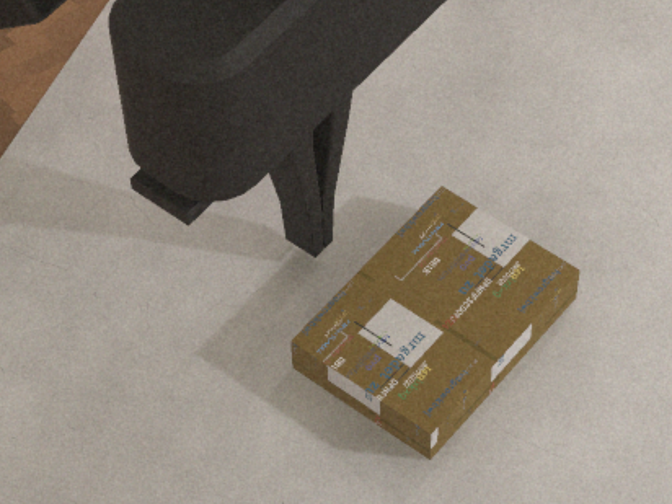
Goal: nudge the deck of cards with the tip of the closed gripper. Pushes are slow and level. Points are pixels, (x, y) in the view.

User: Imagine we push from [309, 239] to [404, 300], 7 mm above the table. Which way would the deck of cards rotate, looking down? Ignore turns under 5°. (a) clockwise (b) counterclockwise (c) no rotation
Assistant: c
